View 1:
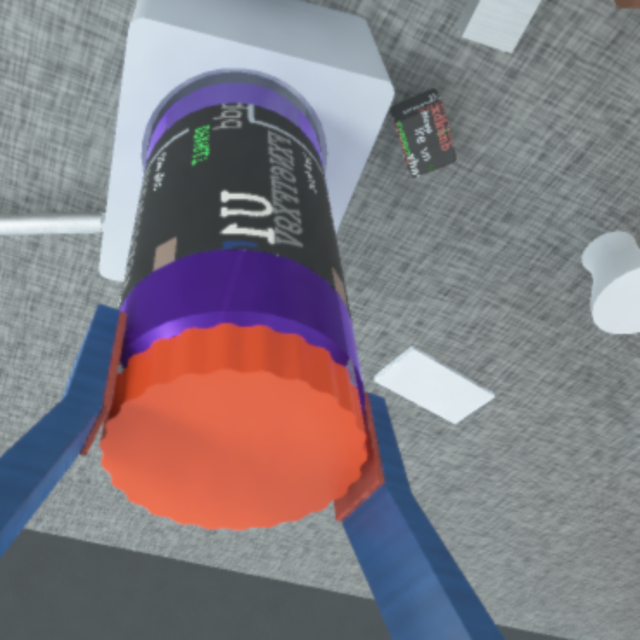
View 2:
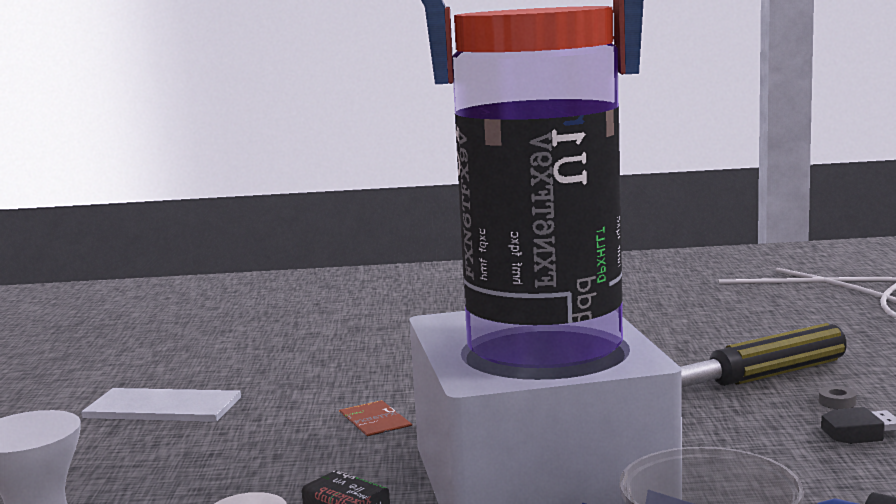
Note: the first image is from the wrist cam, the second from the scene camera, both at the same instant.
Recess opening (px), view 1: (234, 162)
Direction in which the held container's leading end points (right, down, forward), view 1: [0.00, -0.71, 0.70]
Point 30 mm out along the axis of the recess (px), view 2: (542, 272)
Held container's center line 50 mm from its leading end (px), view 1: (234, 255)
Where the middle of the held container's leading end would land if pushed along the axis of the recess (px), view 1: (234, 162)
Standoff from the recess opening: 2.6 mm
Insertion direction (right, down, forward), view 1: [0.00, -0.71, 0.70]
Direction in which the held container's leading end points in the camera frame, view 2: [0.05, 0.97, 0.24]
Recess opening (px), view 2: (544, 350)
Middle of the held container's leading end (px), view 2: (544, 343)
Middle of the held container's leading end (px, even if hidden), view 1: (234, 166)
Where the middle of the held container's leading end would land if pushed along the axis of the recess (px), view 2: (544, 350)
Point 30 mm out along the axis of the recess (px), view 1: (234, 211)
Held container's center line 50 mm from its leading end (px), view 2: (539, 211)
